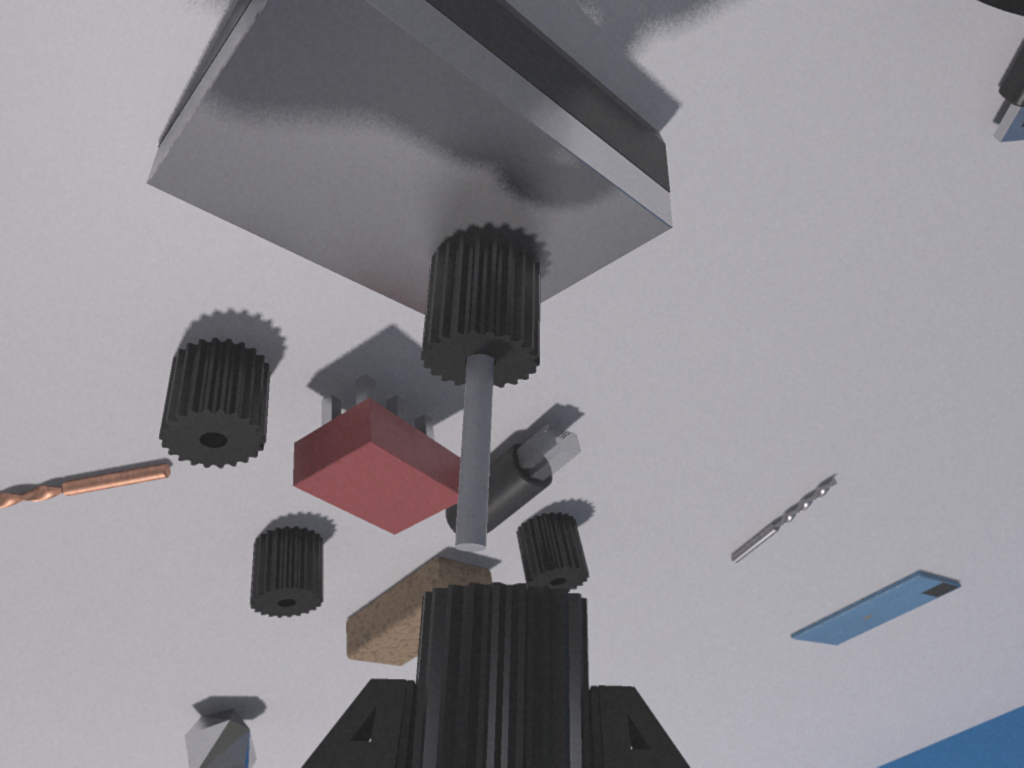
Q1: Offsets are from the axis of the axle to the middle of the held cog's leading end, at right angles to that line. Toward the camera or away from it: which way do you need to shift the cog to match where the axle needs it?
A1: Away
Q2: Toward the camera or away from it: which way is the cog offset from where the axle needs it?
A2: Toward
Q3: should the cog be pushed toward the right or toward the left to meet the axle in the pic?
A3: toward the left
